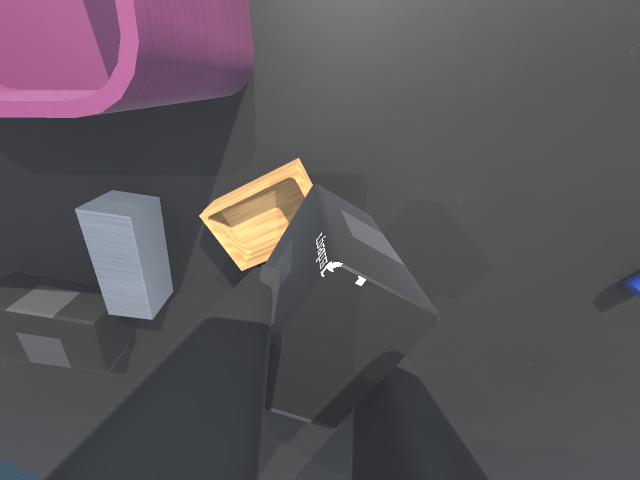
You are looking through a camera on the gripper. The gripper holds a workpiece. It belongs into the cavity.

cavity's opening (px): [265, 225]
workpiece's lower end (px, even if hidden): [316, 241]
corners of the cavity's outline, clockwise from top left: [205, 217], [292, 175], [324, 232], [242, 266]
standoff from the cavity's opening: 7 mm
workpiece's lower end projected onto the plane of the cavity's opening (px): [317, 234]
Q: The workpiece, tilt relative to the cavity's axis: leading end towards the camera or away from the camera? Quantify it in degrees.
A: 6 degrees away
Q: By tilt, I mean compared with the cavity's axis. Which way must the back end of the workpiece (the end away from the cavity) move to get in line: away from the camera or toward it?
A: Away from the camera
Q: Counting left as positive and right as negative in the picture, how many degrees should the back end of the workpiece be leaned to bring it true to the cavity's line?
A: 4°
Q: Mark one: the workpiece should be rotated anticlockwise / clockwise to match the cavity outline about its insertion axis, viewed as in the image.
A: clockwise
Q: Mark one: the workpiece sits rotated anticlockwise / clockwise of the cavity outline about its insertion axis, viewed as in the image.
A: anticlockwise
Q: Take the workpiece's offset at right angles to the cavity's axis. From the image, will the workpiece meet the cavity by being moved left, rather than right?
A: Yes
